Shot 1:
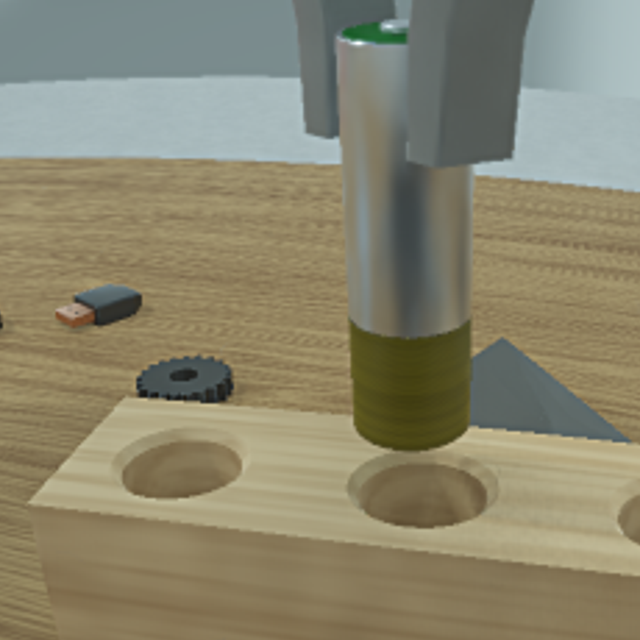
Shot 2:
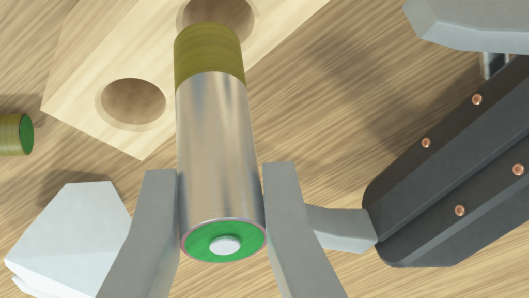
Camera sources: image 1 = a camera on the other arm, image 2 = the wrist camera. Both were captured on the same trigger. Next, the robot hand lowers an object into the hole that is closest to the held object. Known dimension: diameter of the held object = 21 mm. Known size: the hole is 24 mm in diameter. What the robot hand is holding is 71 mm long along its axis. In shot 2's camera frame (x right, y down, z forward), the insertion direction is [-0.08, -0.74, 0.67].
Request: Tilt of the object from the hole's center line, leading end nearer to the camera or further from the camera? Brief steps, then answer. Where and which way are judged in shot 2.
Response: If it were straight, the object would be seen about 38° from end-on
It's seen about 40° from end-on
Its rear end leans 40 - 38 = 2° further from the camera, so its leading end points nearer to the camera
=> Nearer
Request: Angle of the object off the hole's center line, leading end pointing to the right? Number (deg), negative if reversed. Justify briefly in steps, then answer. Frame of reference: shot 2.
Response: Leading end at x=207, y=47
50 mm back along its center line: x=218, y=175
If it were straight, that would be at x=208, y=170
The difference has a component of 10.1 px to the right
At about 3.92 px/mm, that's 10.1 / 3.92 = 2.6 mm
Its rear end leans asin(2.6 / 50) = 3° that way, so its leading end points to the left
=> -3
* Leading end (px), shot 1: x=411, y=421
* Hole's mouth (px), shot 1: x=423, y=486
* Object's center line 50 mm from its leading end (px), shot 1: x=407, y=153
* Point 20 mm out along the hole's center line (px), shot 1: x=423, y=387
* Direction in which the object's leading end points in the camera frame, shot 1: [0.02, 0.79, 0.61]
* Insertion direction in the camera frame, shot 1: [0.01, 0.83, 0.55]
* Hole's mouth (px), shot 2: x=218, y=25
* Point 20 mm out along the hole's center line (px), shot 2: x=220, y=64
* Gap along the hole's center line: 11.6 mm
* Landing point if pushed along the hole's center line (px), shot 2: x=206, y=25
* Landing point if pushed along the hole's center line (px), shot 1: x=411, y=476
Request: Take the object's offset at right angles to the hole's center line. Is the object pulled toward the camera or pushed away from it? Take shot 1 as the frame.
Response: pushed
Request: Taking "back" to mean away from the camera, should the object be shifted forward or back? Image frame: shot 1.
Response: forward
